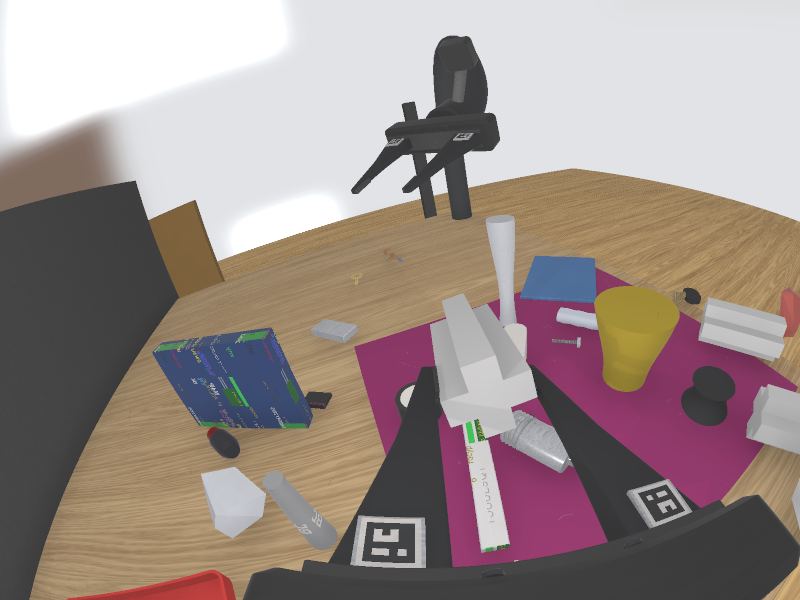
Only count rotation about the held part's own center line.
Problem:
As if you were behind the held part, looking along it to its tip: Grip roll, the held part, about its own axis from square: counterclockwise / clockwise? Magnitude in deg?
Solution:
counterclockwise, 21 deg
